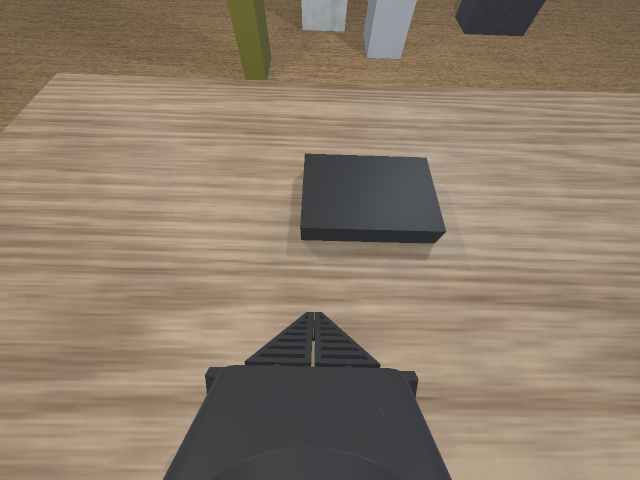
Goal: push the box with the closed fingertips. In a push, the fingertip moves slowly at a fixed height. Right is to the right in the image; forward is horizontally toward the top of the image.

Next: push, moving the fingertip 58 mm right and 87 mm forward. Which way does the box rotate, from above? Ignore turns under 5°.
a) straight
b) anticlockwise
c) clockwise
b
